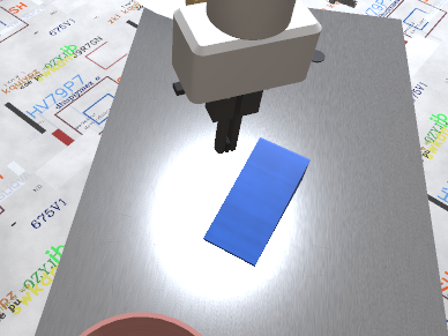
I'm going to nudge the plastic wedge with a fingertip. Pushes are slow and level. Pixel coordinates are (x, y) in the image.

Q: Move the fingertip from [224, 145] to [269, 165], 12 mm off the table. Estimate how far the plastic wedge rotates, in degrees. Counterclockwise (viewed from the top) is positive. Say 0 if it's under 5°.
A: -23
